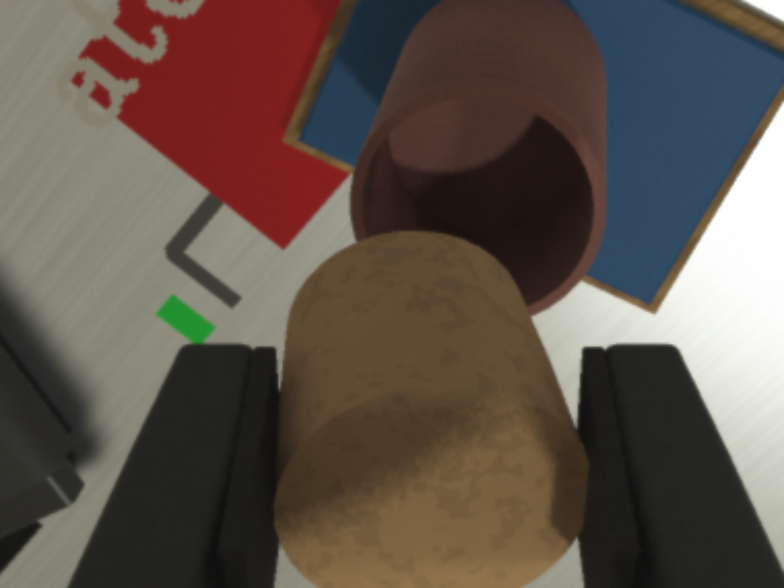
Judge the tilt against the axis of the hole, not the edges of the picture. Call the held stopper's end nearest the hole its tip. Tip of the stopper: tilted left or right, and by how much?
Left by 14°
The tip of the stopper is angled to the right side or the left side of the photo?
It is angled to the left side.
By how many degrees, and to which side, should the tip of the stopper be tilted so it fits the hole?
14° to the right
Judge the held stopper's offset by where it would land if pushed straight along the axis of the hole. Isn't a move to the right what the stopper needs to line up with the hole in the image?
Yes
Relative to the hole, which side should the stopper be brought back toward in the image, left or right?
Right
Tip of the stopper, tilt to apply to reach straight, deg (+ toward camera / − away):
-8°
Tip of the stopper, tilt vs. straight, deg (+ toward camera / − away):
8°
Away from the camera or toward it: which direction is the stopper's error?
Away from the camera.
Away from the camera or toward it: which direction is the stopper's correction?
Toward the camera.
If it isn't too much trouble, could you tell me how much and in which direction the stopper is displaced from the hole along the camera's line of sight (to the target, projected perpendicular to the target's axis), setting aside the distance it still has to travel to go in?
3 mm away from the camera
